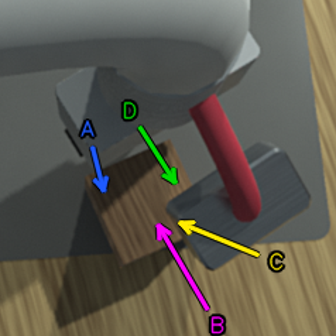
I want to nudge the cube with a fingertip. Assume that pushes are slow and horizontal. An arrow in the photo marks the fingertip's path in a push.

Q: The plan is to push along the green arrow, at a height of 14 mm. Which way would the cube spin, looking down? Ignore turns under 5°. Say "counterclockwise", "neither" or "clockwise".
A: clockwise
